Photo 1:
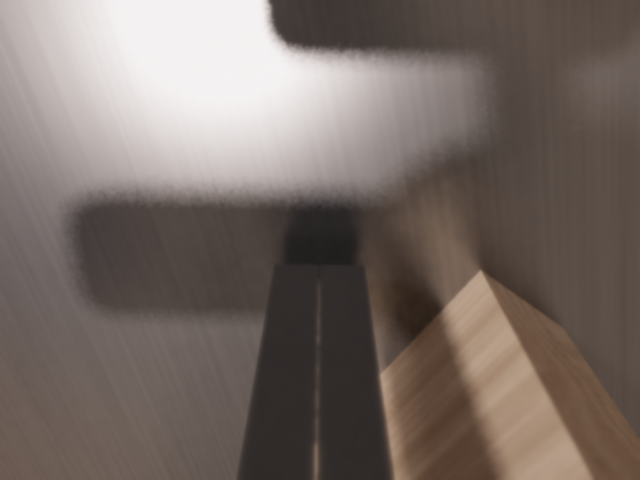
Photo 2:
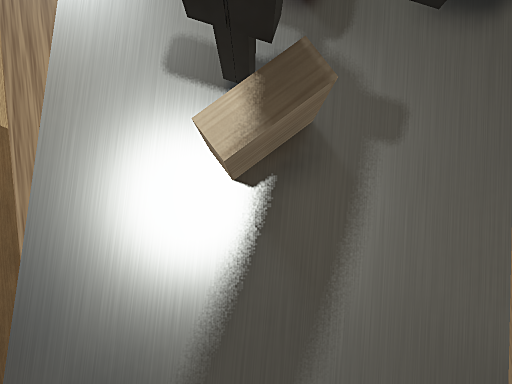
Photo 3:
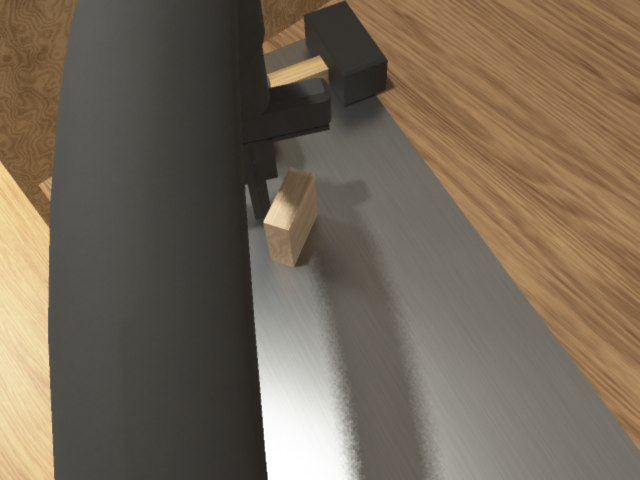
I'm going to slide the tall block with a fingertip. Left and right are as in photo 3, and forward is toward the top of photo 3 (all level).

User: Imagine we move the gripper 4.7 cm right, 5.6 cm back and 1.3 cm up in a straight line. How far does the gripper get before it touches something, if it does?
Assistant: About 0.7 cm
